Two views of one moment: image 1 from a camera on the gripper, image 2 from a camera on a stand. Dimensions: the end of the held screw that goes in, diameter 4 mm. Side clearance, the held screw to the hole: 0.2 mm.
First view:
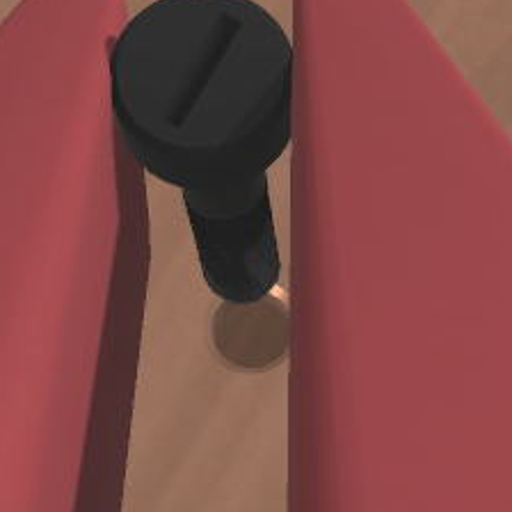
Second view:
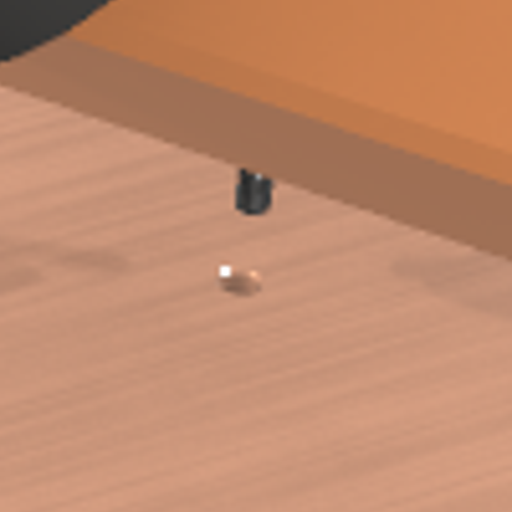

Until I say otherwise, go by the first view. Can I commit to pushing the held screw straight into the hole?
Yes. It's lined up and straight, so slide it straight in.
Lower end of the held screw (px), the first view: [241, 268]
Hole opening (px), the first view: [251, 326]
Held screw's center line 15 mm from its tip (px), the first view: [219, 160]
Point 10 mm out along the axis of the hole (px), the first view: [239, 268]
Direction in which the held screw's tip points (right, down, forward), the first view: [0.02, 0.38, 0.93]
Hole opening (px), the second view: [240, 280]
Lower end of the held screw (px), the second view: [251, 206]
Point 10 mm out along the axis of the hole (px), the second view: [251, 205]
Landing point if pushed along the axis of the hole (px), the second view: [240, 281]
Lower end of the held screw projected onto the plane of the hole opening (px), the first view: [253, 325]
